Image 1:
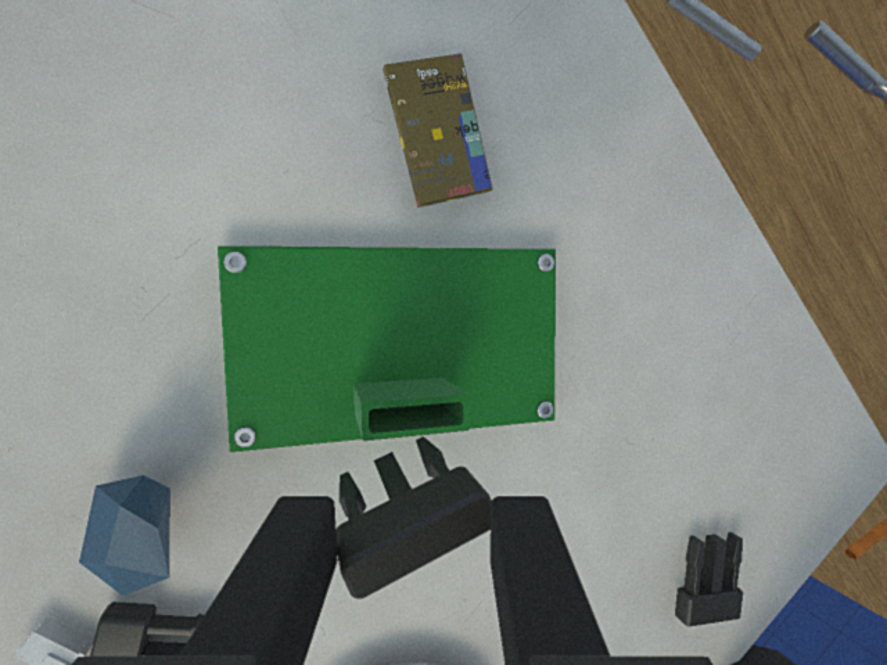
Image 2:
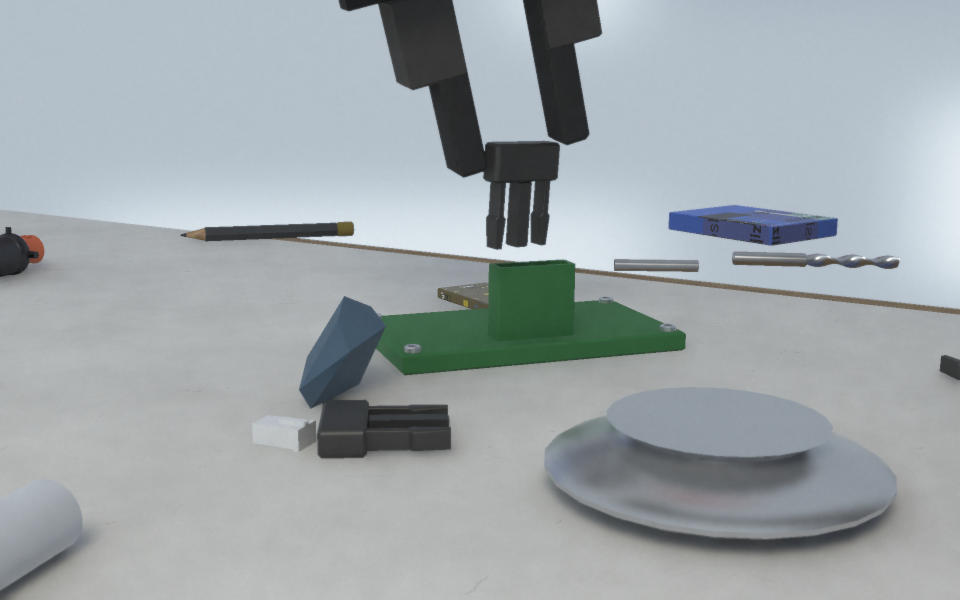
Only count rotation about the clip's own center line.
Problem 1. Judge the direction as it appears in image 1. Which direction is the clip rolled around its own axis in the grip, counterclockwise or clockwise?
Counterclockwise

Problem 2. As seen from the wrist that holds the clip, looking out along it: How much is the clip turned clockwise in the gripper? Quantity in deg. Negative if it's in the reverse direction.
-19.5
